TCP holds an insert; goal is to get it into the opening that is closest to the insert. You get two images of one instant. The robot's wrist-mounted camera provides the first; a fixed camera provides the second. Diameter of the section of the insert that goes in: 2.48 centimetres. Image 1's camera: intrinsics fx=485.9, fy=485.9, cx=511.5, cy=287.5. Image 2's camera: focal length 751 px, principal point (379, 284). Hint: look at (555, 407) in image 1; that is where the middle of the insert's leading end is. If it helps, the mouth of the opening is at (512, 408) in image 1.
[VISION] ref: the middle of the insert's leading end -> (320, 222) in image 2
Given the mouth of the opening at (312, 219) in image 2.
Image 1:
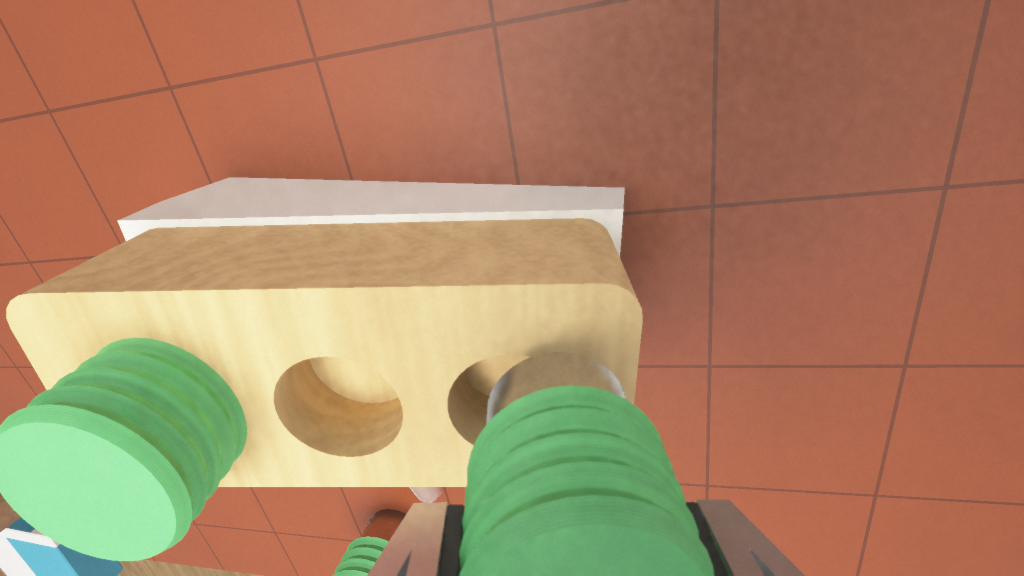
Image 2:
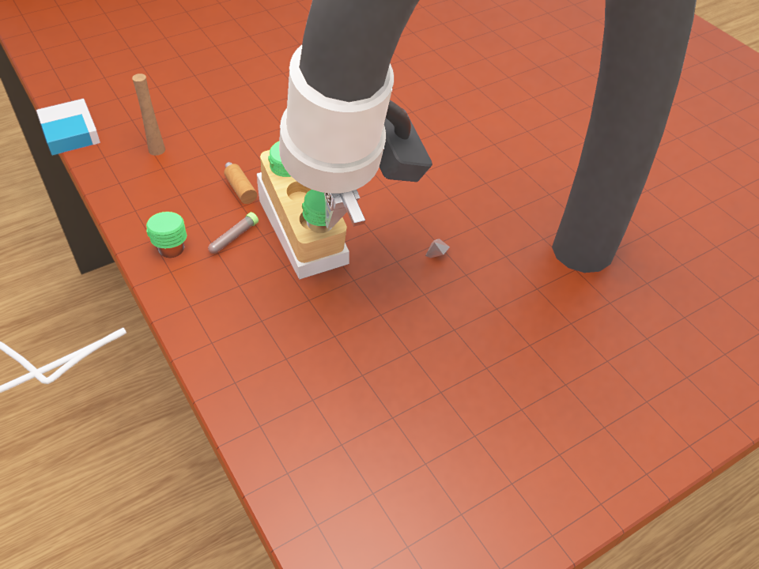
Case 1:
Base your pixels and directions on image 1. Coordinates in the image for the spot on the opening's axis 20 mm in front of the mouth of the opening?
(509, 495)
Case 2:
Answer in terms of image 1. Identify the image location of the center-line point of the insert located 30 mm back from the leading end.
(578, 563)
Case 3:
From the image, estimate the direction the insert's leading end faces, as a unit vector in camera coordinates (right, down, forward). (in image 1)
[-0.01, -0.43, 0.90]
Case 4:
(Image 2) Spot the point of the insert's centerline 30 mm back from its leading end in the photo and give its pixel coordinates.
(322, 203)
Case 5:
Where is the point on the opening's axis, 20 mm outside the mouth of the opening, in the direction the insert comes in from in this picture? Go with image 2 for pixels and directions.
(313, 206)
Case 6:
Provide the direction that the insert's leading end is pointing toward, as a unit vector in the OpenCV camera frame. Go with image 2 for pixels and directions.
[-0.15, 0.48, 0.86]
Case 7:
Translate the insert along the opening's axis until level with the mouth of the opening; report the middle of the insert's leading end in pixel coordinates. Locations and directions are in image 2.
(319, 224)
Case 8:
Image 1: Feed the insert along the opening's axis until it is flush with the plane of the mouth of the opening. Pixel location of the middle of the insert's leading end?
(554, 393)
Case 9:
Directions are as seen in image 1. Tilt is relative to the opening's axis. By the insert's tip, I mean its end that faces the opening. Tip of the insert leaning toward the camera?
No
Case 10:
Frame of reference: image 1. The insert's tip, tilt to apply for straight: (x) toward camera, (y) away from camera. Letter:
x
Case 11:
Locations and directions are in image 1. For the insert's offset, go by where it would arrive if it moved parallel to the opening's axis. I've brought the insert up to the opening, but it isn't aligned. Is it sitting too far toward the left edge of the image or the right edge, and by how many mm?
The right edge, 8 mm
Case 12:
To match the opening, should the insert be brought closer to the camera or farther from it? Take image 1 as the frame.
Farther
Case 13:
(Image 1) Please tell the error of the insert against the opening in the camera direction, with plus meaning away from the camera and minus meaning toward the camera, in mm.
-4 mm
